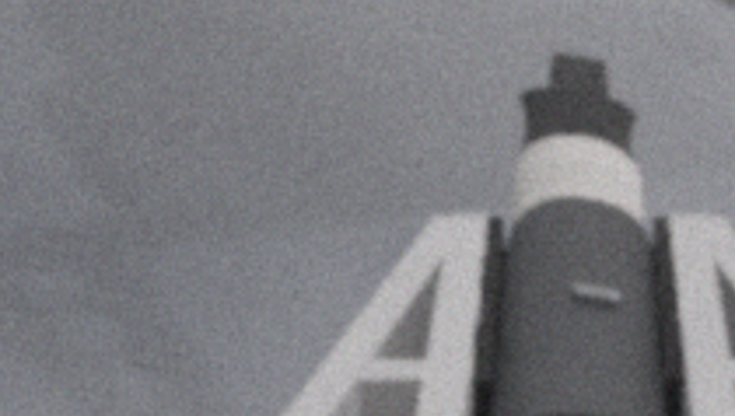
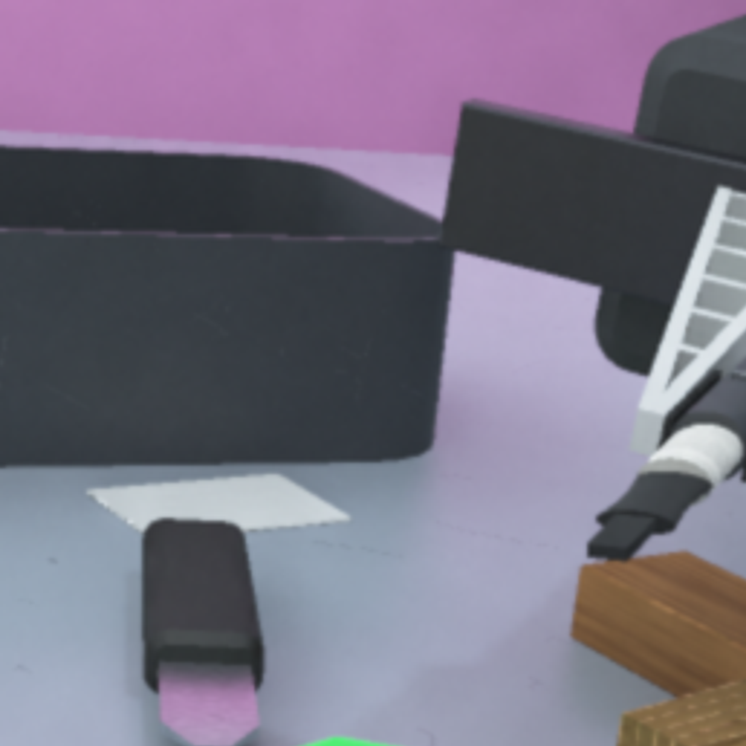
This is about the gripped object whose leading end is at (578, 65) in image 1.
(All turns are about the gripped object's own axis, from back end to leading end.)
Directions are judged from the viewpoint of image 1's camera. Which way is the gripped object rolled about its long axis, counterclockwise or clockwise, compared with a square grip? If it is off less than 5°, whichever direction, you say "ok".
Clockwise
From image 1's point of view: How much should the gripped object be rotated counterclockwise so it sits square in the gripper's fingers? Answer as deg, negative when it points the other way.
11.4
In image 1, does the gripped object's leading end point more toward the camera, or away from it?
Away
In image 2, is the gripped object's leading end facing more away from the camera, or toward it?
Toward
